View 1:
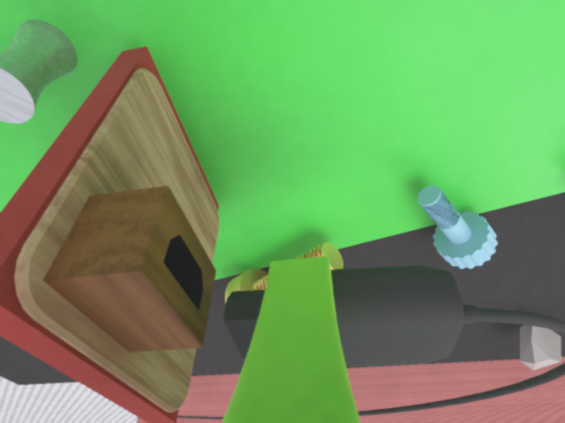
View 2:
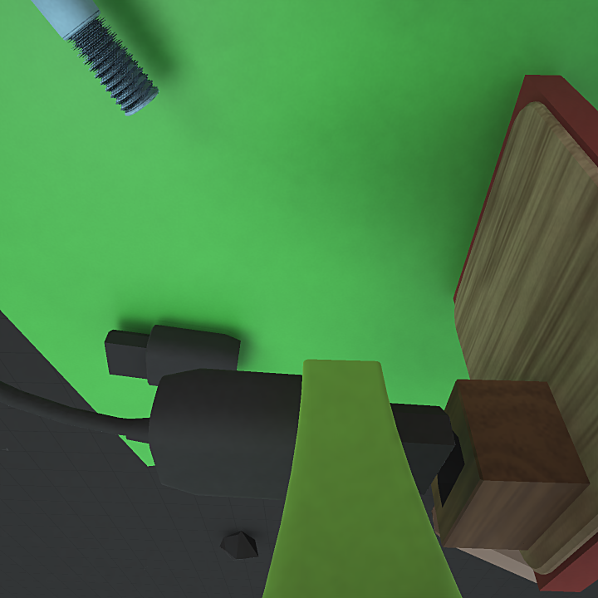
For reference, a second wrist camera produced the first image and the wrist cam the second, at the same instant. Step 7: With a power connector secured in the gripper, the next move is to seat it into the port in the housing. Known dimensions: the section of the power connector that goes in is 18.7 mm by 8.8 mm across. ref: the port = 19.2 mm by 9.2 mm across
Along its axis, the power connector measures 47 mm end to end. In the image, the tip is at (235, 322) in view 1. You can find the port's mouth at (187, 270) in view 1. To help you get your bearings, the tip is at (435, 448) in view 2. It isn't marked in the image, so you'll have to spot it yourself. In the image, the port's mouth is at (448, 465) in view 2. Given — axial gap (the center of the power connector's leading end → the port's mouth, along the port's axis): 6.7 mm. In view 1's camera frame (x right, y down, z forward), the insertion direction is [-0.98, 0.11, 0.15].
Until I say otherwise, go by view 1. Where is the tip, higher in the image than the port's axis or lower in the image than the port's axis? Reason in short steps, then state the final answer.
Tip at (235, 322), port at (187, 270)
Gap along the axis ≈ 6.7 mm
Pushed straight in, it lands at (207, 324)
Its miss has a component of 55.6 px down in the image
Scale that way ≈ 4.55 px/mm
Offset = 55.6 / 4.55 = 12.2 mm
Answer: Lower
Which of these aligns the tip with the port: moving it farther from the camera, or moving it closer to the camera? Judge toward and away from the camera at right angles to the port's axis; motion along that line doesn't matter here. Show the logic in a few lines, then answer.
View 1: tip at (235, 322), port at (187, 270)
View 2: tip at (435, 448), port at (448, 465)
Let g be the gap along the axis, d the offset away from view 1's camera, and s the offset downward in view 1
s ≈ 12.2 mm
In view 1 it looks 10.1 mm out along the axis: 0.91 g + 0.41 d - 0.03 s = 10.1
In view 2 it looks -2.9 mm across the axis (down is positive): -0.86 d + 0.52 s = -2.9
Solving: g = 6.7 mm, d = 10.7 mm
Answer: Closer
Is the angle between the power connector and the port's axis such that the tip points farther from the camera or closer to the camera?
Closer
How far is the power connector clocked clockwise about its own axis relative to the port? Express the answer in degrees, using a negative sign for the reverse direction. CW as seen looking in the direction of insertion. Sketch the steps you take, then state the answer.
Across its tip, its midline runs from (232, 341) to (237, 306)
Matched to the port, that would run from (233, 341) to (237, 305)
So it's rolled about 2° clockwise
Answer: +2
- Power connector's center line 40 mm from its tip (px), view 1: (412, 316)
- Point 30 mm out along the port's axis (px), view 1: (327, 257)
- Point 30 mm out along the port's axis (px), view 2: (302, 461)
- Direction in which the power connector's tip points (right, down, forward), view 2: [1.00, 0.07, 0.03]
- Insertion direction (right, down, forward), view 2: [1.00, 0.03, -0.01]
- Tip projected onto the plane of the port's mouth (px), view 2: (473, 449)
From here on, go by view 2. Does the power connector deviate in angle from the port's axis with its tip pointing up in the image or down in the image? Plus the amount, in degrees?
Down, 2°
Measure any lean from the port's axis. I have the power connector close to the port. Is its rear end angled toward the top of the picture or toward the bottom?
Top
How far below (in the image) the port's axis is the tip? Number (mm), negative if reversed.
-3.1
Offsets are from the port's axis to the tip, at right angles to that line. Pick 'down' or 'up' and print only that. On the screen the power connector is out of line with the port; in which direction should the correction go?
down
